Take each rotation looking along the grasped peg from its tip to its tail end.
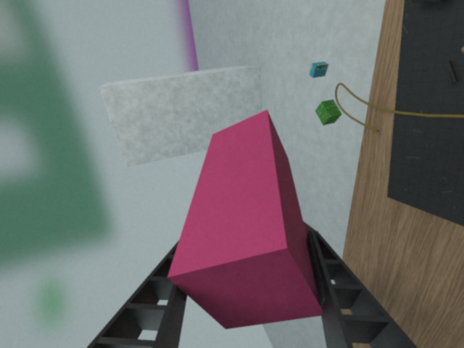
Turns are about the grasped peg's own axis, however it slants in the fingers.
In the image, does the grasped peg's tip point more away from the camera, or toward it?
Away
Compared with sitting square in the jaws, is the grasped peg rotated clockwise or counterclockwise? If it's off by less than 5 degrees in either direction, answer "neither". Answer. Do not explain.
Clockwise
